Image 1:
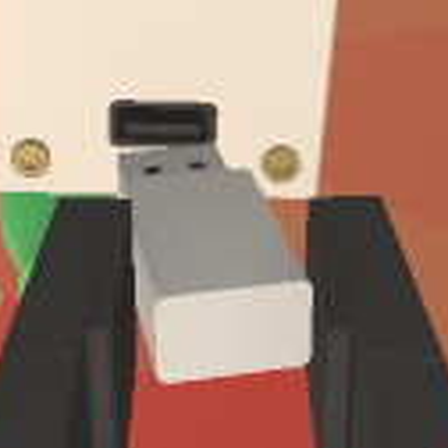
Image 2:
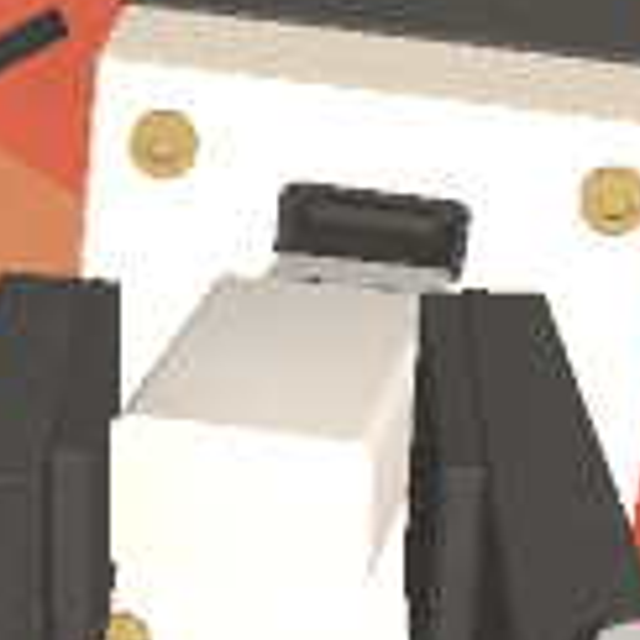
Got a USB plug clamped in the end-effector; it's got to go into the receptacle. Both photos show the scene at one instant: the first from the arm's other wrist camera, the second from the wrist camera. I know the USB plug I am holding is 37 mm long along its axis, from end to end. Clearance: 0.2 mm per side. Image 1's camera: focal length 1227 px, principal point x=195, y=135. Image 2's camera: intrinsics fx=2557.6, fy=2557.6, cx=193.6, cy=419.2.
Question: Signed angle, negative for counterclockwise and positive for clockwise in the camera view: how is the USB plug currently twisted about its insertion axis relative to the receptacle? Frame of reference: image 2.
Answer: -4°

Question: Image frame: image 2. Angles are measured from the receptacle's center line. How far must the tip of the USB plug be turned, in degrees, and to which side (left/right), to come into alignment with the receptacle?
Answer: 8 degrees, left
